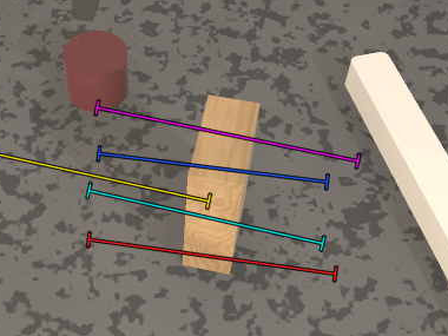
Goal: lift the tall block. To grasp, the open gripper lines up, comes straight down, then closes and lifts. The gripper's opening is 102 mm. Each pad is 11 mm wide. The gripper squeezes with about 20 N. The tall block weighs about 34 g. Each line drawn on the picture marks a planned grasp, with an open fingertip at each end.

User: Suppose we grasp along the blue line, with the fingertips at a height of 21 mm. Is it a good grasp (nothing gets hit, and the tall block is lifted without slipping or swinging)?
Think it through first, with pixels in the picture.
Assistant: Open fingertips: (99, 153) and (327, 181)
Way in: clear.
The fingers overlap it by 45 mm from their tips.
Width at the pads: 21 mm
Once gripped, the pads press on it head-on.
Weight: about 34 g
Center of mass: (219, 187), 19 mm horizontally from the middle of where it's gripped
The pads can hold that.
Answer: Yes.
